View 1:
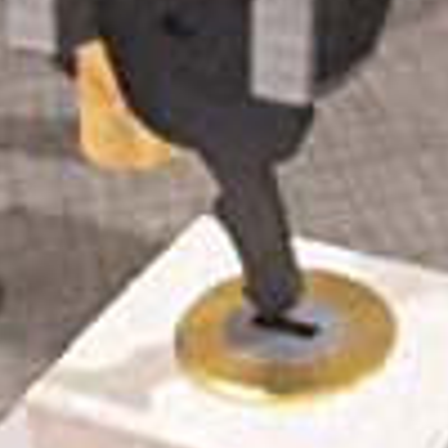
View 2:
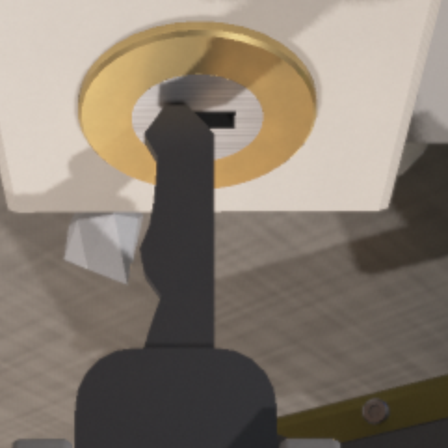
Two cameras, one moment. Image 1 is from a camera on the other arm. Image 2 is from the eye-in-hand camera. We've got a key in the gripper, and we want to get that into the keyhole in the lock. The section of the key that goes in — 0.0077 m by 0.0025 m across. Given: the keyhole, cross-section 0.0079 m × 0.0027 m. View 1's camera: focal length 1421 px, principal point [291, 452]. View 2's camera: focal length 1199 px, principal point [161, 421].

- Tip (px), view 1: [275, 308]
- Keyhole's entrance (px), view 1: [284, 325]
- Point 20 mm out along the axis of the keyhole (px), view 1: [274, 167]
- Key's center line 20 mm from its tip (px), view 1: [239, 182]
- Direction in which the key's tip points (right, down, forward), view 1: [0.18, 0.55, 0.81]
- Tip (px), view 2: [176, 110]
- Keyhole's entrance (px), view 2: [197, 119]
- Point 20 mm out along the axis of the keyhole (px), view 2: [198, 283]
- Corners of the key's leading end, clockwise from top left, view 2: [165, 105], [187, 105], [187, 115], [165, 115]
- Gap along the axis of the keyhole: 0 mm
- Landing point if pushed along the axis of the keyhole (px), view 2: [176, 106]
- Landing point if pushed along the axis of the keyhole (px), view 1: [275, 311]
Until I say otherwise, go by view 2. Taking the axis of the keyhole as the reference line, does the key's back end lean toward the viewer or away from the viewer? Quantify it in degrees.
16 deg away
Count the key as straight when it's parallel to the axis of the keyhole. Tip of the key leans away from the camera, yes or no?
No
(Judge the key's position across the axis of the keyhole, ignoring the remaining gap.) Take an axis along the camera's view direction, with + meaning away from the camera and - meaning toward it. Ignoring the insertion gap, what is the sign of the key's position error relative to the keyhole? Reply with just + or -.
-
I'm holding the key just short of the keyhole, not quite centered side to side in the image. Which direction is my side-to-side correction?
Rightward.
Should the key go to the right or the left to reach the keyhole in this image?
The right
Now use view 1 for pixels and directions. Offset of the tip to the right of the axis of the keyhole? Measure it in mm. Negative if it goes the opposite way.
-1
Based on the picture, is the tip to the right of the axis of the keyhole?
No
